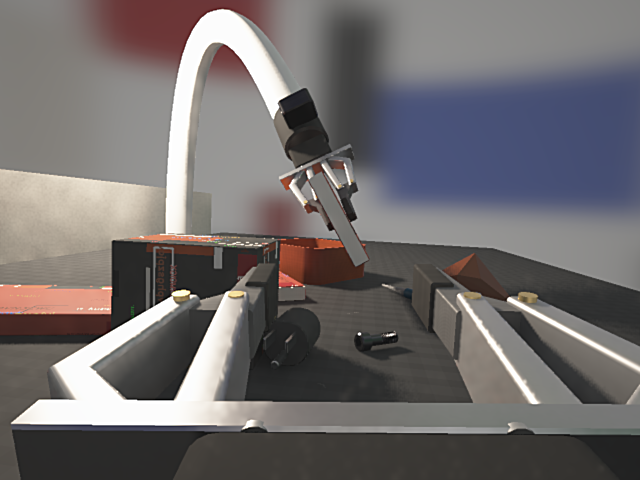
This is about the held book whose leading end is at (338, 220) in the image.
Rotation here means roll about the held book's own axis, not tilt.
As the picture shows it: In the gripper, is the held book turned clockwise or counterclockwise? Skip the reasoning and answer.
Counterclockwise
